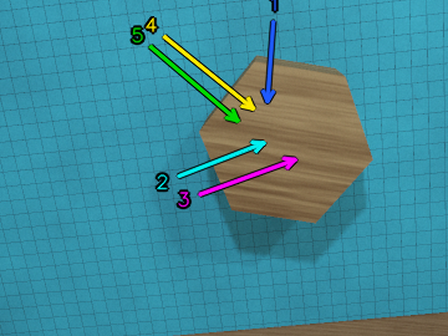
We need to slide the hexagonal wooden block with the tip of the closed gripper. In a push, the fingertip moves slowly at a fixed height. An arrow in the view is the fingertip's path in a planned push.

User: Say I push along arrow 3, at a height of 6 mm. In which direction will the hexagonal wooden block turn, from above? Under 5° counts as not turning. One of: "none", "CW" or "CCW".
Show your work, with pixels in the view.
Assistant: The push goes from [200, 194] to [295, 159].
In the view, it goes mostly right.
The center of mass is at [285, 136]. Projected to the push's height, it's at [284, 131].
The push's line passes below the center of mass.
Pushing right, below the center of mass, turns it counterclockwise.
Answer: CCW
